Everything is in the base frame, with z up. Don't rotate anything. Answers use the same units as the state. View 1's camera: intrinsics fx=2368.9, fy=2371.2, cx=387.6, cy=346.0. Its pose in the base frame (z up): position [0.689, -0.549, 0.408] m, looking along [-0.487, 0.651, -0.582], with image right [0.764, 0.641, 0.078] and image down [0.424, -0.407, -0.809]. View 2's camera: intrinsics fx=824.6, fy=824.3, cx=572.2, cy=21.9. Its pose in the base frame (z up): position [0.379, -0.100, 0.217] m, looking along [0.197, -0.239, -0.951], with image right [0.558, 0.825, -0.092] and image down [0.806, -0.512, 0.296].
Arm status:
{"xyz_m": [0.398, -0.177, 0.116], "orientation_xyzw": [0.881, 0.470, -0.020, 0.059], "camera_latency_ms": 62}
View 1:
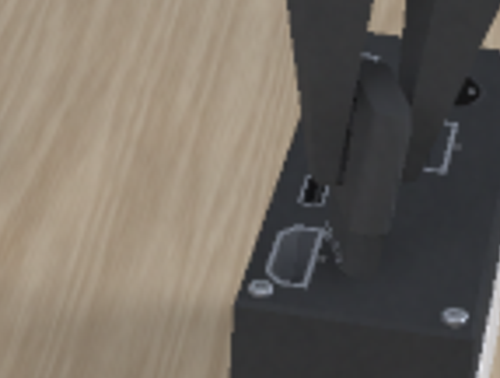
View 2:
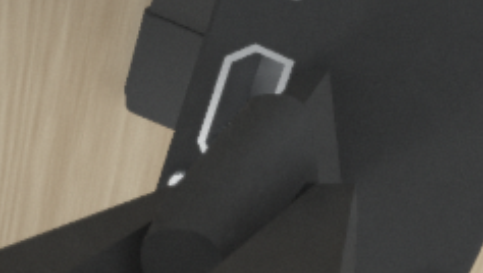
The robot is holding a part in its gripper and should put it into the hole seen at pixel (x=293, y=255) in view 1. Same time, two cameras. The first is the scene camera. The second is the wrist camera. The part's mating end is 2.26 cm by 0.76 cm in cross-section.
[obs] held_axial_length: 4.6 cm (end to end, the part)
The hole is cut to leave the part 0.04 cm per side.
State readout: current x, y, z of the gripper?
[0.398, -0.177, 0.116]
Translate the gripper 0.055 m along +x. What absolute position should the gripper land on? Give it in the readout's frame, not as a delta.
[0.453, -0.177, 0.116]
